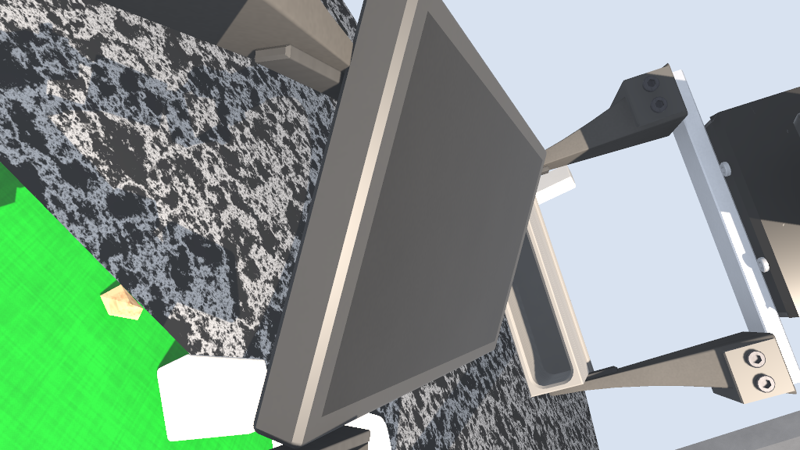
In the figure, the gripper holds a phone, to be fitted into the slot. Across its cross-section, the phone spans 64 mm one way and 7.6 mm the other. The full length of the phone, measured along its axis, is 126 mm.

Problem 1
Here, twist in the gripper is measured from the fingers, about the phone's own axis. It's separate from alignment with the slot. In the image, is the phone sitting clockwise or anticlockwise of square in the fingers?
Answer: clockwise
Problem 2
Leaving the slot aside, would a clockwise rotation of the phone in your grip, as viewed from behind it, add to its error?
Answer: Yes
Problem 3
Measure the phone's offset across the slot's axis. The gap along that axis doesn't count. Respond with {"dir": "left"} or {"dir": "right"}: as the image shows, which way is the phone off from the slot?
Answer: {"dir": "left"}
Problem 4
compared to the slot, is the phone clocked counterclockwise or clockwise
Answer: clockwise
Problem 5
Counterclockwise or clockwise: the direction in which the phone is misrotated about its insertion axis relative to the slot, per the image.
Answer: clockwise
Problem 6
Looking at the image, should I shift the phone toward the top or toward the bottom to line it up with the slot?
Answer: Shift it toward the bottom of the image.
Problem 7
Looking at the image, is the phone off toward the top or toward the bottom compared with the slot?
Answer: It's off toward the top of the image.
